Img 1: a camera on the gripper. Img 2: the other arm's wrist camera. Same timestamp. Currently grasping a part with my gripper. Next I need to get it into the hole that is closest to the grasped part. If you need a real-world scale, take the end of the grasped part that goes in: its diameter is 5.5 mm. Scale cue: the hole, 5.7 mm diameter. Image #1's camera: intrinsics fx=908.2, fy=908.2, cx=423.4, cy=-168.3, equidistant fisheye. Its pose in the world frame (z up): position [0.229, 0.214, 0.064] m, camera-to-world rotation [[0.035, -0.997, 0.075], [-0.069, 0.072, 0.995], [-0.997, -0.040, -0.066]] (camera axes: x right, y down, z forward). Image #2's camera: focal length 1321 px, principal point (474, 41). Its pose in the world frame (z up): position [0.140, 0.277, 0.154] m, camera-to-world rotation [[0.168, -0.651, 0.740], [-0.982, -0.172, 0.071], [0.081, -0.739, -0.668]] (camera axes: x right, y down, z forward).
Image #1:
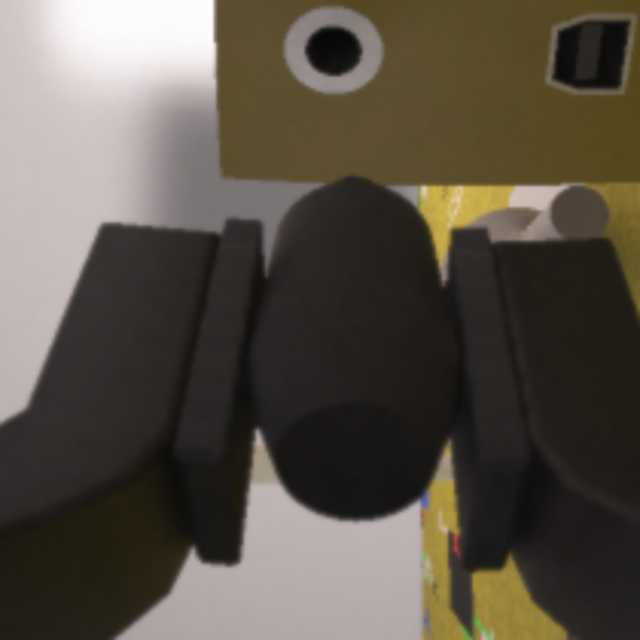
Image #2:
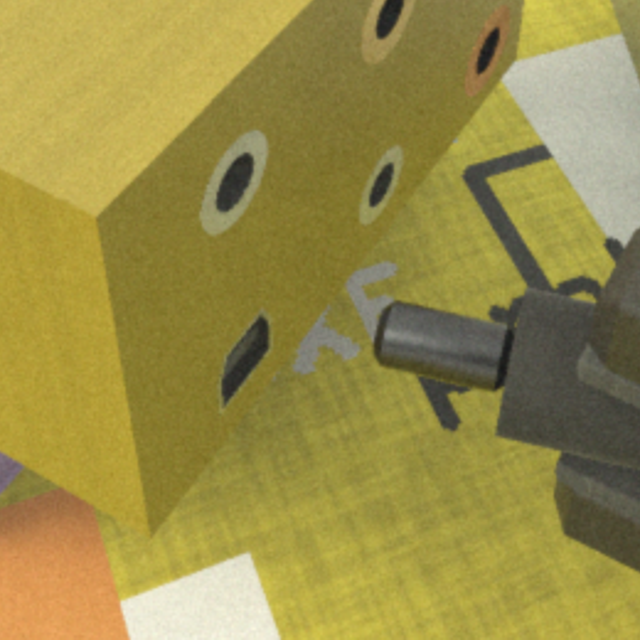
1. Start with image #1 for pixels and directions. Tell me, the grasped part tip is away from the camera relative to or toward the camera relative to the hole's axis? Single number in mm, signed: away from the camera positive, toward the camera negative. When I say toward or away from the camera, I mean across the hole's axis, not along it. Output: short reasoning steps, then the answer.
Image #1: tip at (354, 202), hole at (333, 51)
Image #2: tip at (378, 331), hole at (234, 182)
Let g be the gap along the axis, d the offset away from image #1's camera, and s the offset to the right in image #1
s ≈ 2.5 mm
In image #1 it looks 12.9 mm out along the axis: 0.46 g + 0.89 d - 0.03 s = 12.9
In image #2 it looks 15.8 mm out along the axis: 0.91 g - 0.24 d + 0.33 s = 15.8
Solving: g = 17.9 mm, d = 5.3 mm
Answer: 5.3
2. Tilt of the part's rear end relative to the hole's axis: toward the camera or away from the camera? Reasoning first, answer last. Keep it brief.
Tip at (354, 202)
30 mm back along its center line: (354, 392)
If it were straight, that would be at (351, 490)
The difference has a component of 82.6 px toward the camera
At about 10.13 px/mm, that's 82.6 / 10.13 = 8.2 mm
Its rear end leans asin(8.2 / 30) = 16° that way, so its tip points away from the camera
Answer: toward
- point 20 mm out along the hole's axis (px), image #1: (324, 164)
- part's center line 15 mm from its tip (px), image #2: (559, 372)
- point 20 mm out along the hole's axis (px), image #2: (436, 278)
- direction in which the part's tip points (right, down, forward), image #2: [-0.98, -0.20, 0.09]
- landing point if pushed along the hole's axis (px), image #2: (198, 241)
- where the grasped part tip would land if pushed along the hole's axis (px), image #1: (356, 98)
